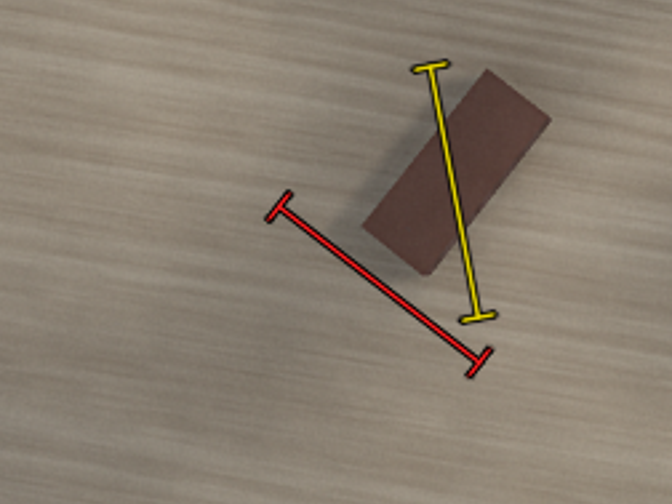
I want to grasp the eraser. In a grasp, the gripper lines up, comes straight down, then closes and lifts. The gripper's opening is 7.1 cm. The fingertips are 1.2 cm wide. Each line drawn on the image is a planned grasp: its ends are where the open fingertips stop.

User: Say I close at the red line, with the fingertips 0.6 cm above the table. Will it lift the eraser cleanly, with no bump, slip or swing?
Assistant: No.
